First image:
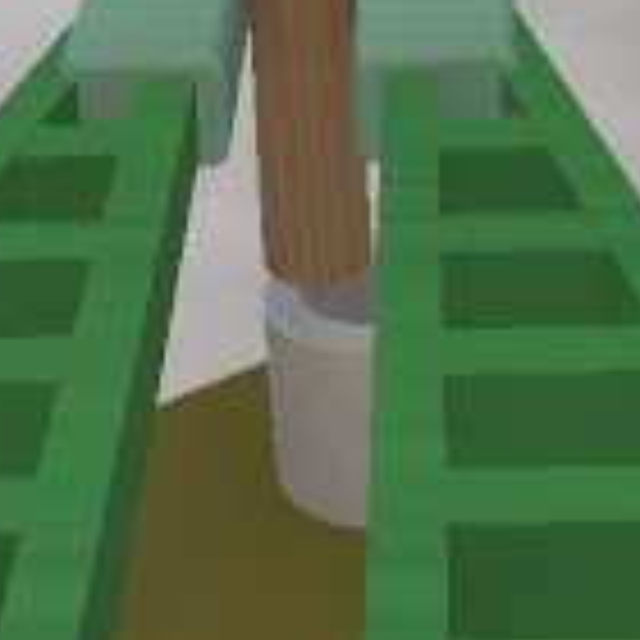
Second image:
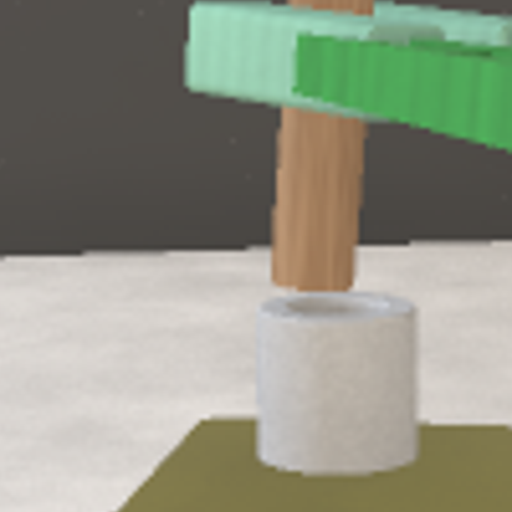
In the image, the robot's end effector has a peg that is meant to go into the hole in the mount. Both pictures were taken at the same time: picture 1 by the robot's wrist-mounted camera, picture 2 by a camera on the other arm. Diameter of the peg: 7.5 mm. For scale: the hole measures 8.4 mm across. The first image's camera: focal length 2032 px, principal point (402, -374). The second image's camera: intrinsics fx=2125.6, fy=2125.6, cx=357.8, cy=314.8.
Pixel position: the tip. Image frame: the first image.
(316, 254)
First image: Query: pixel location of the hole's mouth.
(367, 284)
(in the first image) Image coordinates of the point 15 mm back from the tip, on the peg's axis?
(308, 63)
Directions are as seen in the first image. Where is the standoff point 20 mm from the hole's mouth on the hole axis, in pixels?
(346, 20)
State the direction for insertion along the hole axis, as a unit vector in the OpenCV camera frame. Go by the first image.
[0.07, 0.97, 0.24]
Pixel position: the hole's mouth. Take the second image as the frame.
(337, 305)
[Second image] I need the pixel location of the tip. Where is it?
(312, 283)
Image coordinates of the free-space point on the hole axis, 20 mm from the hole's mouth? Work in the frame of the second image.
(336, 86)
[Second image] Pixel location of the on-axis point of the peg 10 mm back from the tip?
(319, 174)
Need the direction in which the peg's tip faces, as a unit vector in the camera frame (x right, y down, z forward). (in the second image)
[-0.07, 0.98, 0.20]
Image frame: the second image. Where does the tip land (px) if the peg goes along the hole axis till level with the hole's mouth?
(312, 311)
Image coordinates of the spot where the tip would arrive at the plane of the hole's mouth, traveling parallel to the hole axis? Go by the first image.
(319, 286)
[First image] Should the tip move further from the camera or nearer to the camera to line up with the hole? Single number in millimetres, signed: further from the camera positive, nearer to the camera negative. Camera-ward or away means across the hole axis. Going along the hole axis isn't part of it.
0
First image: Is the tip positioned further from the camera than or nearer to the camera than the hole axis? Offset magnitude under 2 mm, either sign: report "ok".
ok
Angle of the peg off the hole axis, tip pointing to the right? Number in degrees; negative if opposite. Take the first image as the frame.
-2
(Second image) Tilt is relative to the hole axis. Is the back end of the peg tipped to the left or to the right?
right
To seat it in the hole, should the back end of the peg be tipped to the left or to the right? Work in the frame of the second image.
left
